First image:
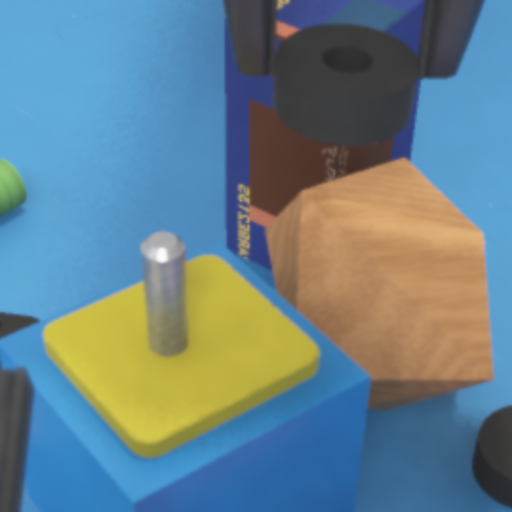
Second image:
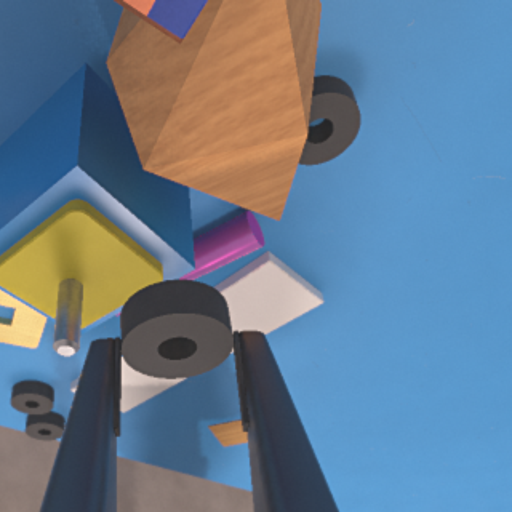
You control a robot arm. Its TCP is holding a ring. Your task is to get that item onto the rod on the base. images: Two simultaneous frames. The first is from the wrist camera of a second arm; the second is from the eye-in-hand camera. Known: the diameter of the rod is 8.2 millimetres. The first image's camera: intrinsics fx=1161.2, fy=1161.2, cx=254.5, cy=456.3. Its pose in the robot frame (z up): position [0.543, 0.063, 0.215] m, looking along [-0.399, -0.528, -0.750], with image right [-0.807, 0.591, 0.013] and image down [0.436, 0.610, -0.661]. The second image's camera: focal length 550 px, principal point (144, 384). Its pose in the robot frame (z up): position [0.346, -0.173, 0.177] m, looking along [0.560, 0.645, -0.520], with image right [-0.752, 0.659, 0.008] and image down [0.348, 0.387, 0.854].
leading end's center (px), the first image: (341, 107)
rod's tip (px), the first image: (162, 240)
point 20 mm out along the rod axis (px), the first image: (157, 146)
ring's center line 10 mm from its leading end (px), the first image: (347, 59)
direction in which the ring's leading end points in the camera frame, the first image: [-0.05, 0.66, 0.75]
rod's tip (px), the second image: (65, 351)
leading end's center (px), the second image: (174, 315)
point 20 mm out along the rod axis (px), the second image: (61, 408)
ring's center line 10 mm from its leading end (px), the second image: (177, 348)
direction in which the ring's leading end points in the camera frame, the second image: [-0.05, -0.85, 0.52]
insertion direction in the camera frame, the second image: [-0.01, -0.85, 0.52]
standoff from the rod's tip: 10.8 mm
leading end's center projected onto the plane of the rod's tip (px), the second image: (172, 282)
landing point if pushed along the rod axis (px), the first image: (338, 155)
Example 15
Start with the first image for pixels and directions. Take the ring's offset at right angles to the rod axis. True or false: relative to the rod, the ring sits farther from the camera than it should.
True
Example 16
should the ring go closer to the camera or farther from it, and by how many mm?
closer to the camera, 28.0 mm
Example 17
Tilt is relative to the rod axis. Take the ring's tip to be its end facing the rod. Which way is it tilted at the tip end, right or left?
left
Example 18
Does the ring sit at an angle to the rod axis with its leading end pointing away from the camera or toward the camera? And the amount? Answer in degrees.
0 deg
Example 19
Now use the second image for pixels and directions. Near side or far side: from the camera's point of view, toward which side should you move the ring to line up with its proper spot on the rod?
Far side
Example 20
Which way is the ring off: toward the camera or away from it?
Toward the camera, 32.4 mm.
